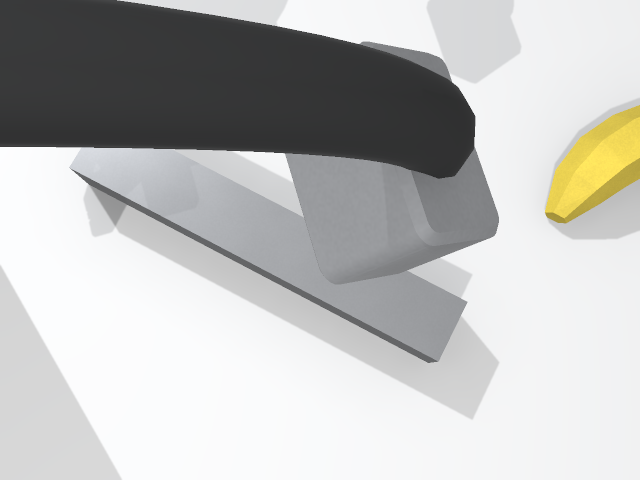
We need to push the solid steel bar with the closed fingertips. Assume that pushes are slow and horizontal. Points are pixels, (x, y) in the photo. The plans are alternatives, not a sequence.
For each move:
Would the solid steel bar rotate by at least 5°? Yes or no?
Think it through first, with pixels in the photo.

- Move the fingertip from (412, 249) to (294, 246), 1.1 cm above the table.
Center of mass: (267, 239)
Looking along the push, its line passes 0.2 cm left of the center of mass.
The fingertip meets that side 64° from head-on, so it slides along it, and the force ends up left of the center of mass.
That turns it clockwise.
Answer: Yes

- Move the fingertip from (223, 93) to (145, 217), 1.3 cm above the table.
Center of mass: (267, 239)
Looking along the push, its line passes 5.0 cm right of the center of mass.
Pushing on the right turns it counterclockwise.
Answer: Yes

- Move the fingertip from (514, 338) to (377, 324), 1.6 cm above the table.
Center of mass: (267, 239)
Looking along the push, its line passes 3.1 cm left of the center of mass.
Pushing on the left turns it clockwise.
Answer: Yes

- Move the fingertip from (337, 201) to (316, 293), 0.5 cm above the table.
Center of mass: (267, 239)
Looking along the push, its line passes 2.5 cm left of the center of mass.
Pushing on the left turns it clockwise.
Answer: Yes

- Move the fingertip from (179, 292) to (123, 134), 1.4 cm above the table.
Center of mass: (267, 239)
Looking along the push, its line passes 4.2 cm left of the center of mass.
Pushing on the left turns it clockwise.
Answer: Yes
